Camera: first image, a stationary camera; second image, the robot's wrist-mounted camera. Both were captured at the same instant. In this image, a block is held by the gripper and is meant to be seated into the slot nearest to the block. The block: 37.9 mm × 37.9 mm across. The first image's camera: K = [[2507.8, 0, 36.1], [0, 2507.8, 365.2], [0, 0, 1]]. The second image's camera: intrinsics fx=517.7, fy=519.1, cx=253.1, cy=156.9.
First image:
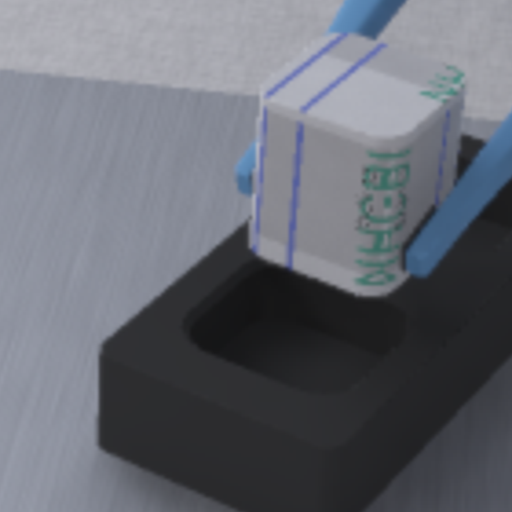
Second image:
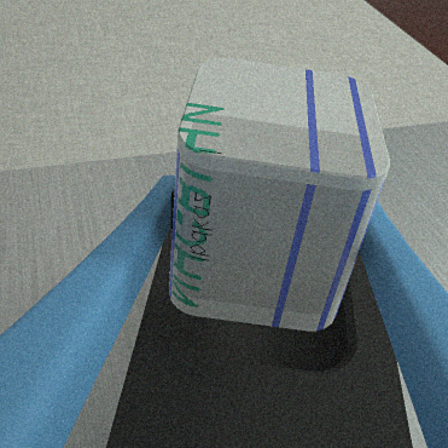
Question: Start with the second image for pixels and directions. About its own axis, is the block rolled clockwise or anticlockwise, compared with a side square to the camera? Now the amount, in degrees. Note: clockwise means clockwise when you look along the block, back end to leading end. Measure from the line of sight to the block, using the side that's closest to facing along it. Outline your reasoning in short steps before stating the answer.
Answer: Across its leading end, its midline runs from (178, 248) to (332, 269)
Square to the camera, that would run from (180, 243) to (332, 274)
So it's rolled about 5° anticlockwise
So: Anticlockwise, 5°
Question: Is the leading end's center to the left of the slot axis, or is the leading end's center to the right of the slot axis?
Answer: Left
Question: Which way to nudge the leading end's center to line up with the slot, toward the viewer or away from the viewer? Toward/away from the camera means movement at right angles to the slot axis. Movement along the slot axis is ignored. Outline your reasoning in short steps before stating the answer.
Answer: The second image: leading end at (255, 258), slot at (268, 289)
The first image: leading end at (348, 239), slot at (301, 321)
Let g be the gap along the axis, d the offset away from the second image's camera, and s the offset to the right in the second image
s ≈ -4.9 mm
In the second image it looks 6.3 mm out along the axis: 0.65 g + 0.76 d + 0.02 s = 6.3
In the first image it looks 20.2 mm out along the axis: 0.82 g - 0.48 d + 0.33 s = 20.2
Solving: g = 21.0 mm, d = -9.6 mm
So: Away
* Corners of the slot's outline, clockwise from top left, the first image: (174, 333), (269, 250), (426, 310), (335, 399)
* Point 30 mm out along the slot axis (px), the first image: (310, 216)
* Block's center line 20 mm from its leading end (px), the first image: (355, 167)
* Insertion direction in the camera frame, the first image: [-0.01, 0.80, 0.60]
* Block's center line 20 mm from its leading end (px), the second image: (268, 196)
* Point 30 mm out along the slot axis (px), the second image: (286, 210)
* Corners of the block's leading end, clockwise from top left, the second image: (190, 197), (328, 216), (338, 336), (162, 312)
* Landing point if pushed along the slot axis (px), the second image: (245, 313)
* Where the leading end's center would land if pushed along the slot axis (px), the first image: (341, 312)
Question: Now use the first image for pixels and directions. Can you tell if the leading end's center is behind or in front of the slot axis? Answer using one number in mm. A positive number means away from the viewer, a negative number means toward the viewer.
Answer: 5.3
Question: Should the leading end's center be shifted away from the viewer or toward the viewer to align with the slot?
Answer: Toward
